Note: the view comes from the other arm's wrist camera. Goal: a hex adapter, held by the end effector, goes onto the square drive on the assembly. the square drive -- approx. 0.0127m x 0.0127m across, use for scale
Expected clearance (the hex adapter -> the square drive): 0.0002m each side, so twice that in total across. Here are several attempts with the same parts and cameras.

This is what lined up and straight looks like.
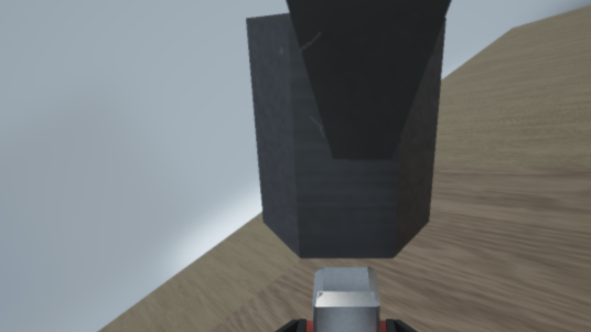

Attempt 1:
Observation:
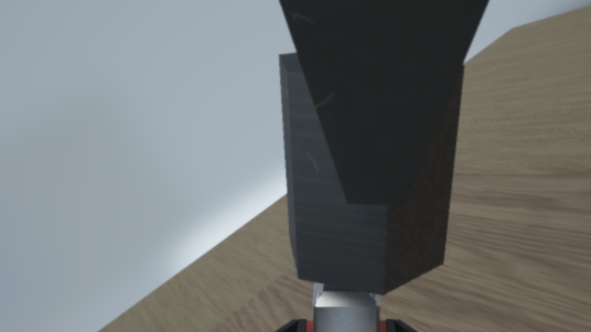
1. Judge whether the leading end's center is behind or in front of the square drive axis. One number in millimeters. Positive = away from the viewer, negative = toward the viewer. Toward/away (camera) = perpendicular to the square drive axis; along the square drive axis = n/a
0
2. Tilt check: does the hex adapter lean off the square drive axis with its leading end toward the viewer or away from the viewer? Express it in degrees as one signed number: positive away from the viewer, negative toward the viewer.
+0.4
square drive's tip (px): (346, 279)
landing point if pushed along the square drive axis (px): (362, 278)
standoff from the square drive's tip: 6 mm

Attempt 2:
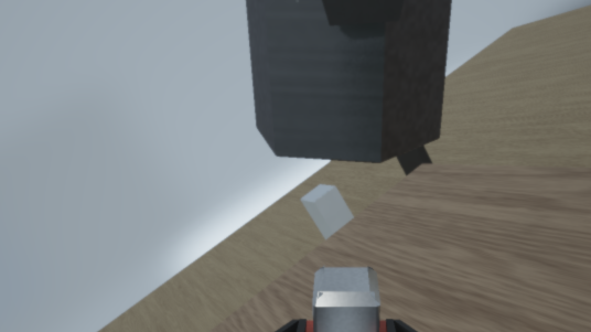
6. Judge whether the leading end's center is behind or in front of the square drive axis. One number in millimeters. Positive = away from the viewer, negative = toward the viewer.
-3
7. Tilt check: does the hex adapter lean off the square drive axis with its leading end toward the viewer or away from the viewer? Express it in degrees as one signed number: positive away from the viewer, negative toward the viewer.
0.0
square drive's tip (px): (346, 279)
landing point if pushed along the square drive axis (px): (345, 286)
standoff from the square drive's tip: 29 mm

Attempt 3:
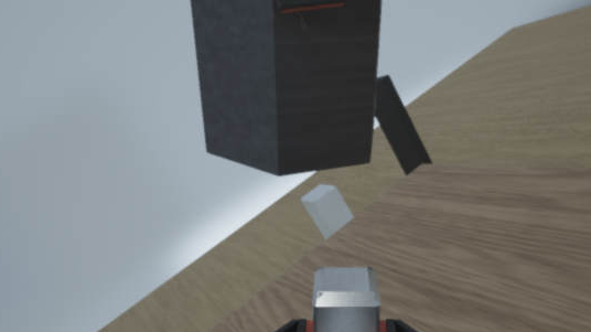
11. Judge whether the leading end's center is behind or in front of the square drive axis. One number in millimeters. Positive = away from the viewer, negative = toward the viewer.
+2
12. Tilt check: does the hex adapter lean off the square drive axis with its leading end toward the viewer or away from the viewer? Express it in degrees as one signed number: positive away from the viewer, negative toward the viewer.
+2.2
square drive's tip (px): (346, 279)
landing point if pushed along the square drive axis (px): (301, 275)
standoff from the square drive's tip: 27 mm

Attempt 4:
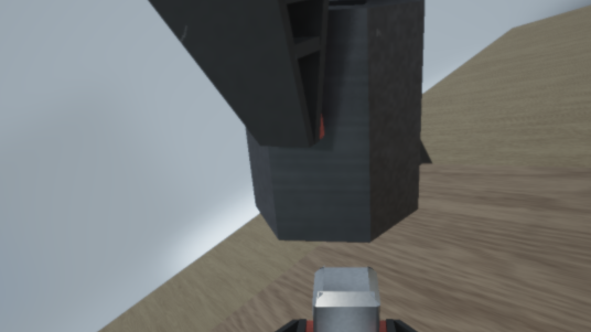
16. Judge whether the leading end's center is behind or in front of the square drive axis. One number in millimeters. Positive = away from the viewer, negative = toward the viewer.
+2
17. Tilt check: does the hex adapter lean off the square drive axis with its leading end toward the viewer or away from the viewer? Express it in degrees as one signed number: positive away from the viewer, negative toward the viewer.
-0.1
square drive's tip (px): (346, 279)
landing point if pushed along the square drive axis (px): (335, 273)
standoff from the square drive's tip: 14 mm

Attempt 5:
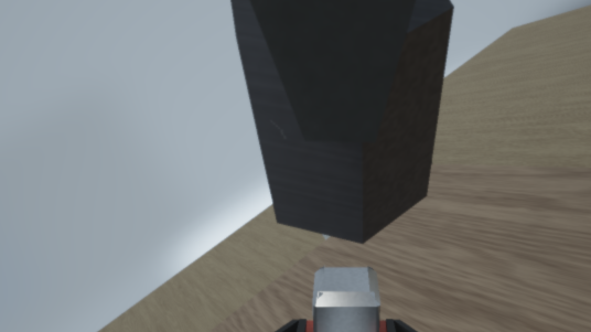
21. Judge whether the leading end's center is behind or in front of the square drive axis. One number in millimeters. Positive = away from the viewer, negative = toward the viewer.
+3
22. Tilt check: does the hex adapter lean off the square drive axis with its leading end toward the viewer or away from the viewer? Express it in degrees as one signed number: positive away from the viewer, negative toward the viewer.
+25.3
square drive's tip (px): (346, 279)
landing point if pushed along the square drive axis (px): (344, 272)
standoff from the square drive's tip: 20 mm

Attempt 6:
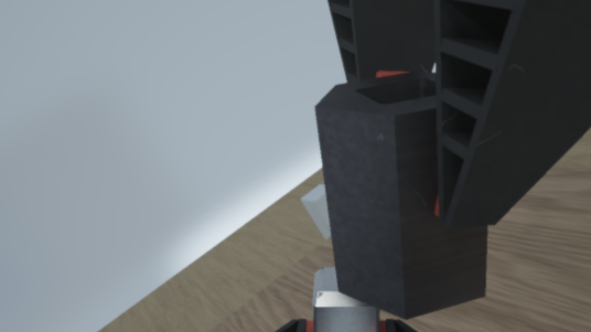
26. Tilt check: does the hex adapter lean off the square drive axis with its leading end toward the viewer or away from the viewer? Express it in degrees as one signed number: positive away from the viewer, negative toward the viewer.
+0.4
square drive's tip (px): (346, 279)
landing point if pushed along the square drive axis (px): (412, 279)
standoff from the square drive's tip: 2 mm
